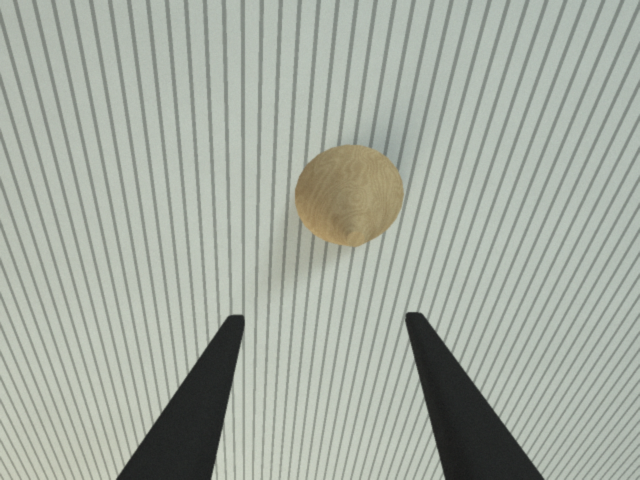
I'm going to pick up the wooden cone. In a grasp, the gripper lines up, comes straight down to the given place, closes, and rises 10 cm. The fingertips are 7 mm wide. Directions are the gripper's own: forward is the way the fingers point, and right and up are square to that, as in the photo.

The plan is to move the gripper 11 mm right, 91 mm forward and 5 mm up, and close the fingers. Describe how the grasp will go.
It slips out as the fingers close.
